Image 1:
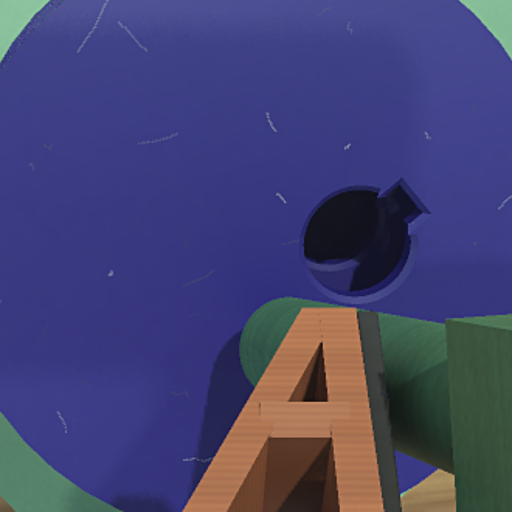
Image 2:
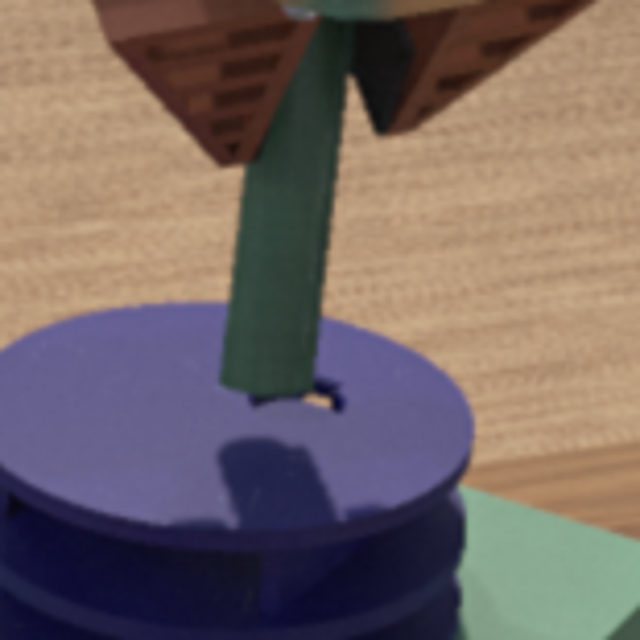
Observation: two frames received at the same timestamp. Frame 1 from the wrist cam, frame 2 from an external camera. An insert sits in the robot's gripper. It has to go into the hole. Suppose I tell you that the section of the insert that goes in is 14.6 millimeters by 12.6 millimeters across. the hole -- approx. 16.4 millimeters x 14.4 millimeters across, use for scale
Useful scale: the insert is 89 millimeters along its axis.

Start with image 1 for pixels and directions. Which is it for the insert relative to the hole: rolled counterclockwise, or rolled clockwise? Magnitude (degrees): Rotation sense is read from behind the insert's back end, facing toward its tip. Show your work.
Across its tip, its midline runs from (285, 297) to (290, 399)
Matched to the hole, that would run from (255, 311) to (320, 385)
So it's rolled about 39° clockwise
Answer: Clockwise, 39 degrees
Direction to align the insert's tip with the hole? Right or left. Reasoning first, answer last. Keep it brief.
Tip at (288, 348), hole at (358, 245)
Gap along the axis ≈ 8.6 mm
Pushed straight in, it lands at (276, 327)
Its miss has a component of 81.9 px left
Scale that way ≈ 7.54 px/mm
Offset = 81.9 / 7.54 = 10.9 mm
Answer: Right
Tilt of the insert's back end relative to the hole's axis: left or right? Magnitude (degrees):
Right, 9 degrees
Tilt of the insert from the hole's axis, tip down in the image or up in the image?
Down
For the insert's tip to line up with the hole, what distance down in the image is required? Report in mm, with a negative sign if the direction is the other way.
-10.7
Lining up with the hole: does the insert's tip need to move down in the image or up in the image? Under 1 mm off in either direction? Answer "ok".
Up
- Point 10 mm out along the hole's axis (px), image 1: (378, 264)
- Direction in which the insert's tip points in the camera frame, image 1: [-0.26, 0.10, 0.96]
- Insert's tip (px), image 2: (258, 387)
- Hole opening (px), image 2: (297, 400)
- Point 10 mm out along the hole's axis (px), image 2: (300, 343)
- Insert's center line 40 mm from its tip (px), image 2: (289, 131)
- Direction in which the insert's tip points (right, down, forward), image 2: [-0.12, 0.99, 0.01]
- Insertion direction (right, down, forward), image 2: [-0.05, 0.96, 0.27]
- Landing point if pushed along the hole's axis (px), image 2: (256, 437)
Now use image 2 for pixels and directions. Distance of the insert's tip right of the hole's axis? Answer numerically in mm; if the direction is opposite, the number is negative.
-6.1
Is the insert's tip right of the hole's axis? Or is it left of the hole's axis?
Left
